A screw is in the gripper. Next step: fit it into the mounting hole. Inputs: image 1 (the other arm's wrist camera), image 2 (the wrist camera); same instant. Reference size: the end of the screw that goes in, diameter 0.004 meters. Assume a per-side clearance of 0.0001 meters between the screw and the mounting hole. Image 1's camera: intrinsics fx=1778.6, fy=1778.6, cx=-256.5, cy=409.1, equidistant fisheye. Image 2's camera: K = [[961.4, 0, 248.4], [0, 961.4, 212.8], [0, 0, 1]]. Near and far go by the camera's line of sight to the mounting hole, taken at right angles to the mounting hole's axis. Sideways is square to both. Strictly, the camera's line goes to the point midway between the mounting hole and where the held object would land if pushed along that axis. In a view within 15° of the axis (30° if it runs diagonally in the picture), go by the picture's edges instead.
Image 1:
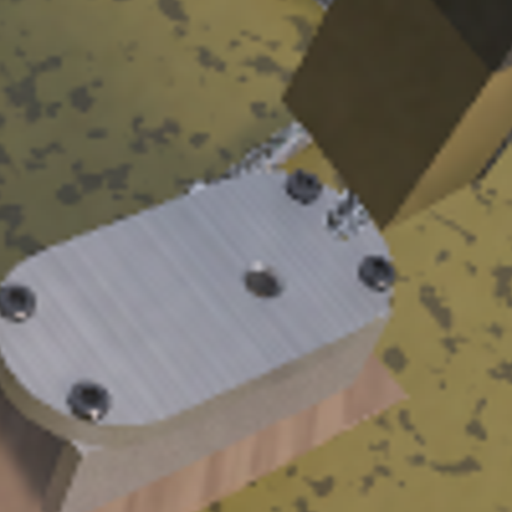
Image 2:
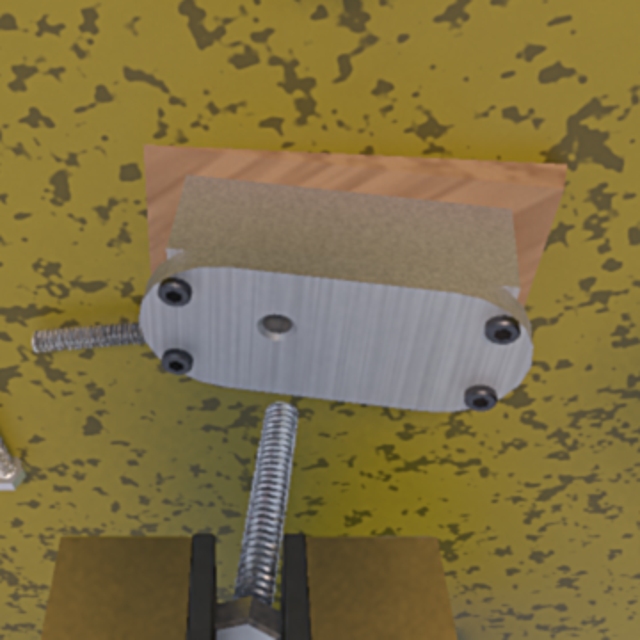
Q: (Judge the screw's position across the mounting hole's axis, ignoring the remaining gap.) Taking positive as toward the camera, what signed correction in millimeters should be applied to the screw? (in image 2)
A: -8 mm
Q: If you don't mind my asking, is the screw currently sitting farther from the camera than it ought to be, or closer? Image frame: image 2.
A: closer
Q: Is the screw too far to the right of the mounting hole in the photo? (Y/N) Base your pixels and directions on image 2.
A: Y
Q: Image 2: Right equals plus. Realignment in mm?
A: -2 mm
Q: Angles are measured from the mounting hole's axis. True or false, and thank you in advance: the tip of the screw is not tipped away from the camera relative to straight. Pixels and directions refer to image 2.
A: False
